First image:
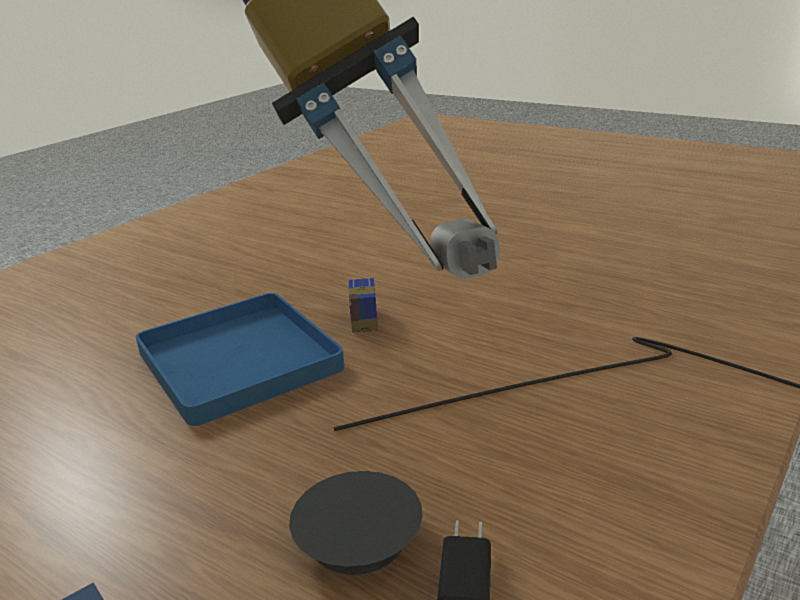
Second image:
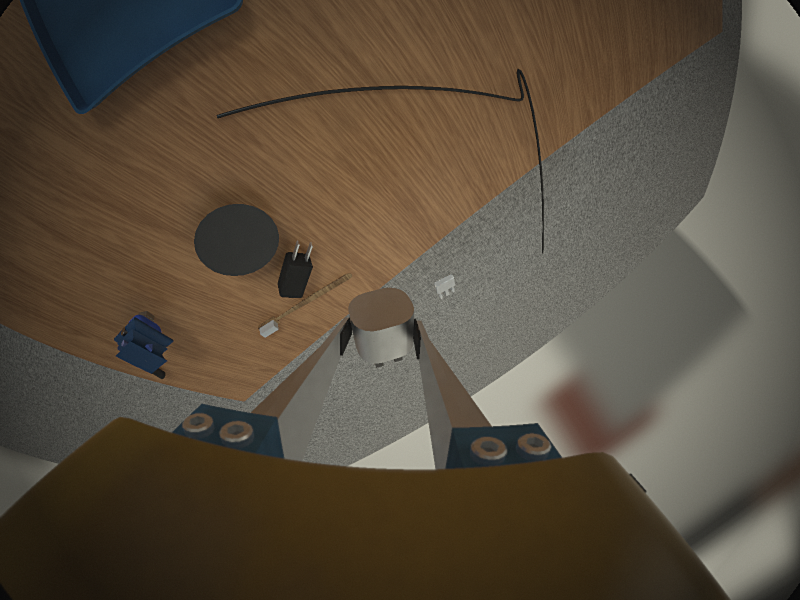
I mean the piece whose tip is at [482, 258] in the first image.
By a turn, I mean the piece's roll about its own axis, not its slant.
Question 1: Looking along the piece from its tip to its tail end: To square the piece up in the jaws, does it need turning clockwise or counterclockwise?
Counterclockwise
